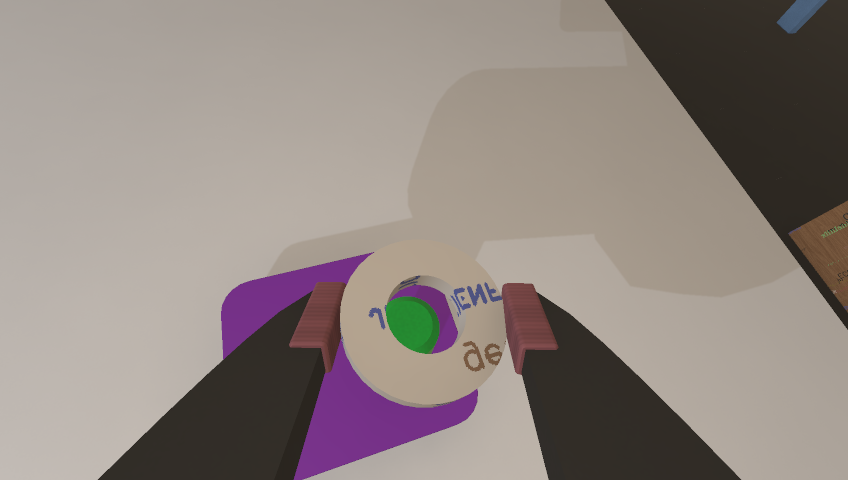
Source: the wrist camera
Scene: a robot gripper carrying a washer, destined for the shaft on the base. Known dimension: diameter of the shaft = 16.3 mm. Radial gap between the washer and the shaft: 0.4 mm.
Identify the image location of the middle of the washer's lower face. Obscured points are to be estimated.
[421, 320]
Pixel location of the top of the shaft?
[408, 324]
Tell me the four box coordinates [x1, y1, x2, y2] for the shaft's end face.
[383, 301, 432, 349]
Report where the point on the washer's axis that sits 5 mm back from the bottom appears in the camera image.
[426, 313]
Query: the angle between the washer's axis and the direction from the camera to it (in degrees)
21°
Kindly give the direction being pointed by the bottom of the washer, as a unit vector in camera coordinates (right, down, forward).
[-0.19, 0.50, 0.85]
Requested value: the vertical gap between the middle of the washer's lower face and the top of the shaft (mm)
10.2 mm
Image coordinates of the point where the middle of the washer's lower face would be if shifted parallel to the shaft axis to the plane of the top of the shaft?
[418, 333]
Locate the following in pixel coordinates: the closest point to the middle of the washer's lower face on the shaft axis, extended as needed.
[410, 310]
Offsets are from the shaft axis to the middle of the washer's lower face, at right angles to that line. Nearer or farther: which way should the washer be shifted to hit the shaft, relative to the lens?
Farther
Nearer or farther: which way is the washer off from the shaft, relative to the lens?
Nearer
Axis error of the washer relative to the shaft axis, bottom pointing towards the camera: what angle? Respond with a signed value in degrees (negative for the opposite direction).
2
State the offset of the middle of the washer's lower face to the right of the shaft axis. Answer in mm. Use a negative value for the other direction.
3.0
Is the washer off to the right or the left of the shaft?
It's off to the right.
